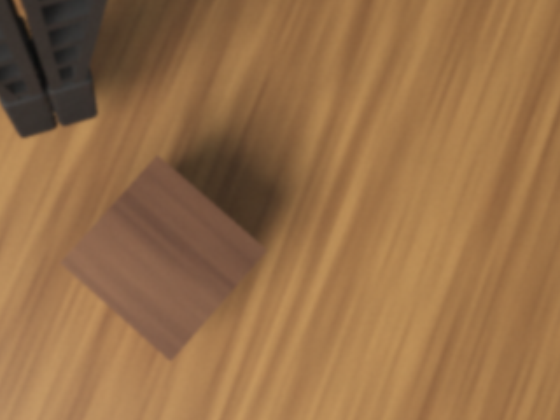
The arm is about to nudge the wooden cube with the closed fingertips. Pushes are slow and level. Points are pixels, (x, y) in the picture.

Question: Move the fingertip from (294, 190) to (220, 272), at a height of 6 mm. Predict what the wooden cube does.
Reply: It slides, and turns clockwise by about 35° (seen from above).
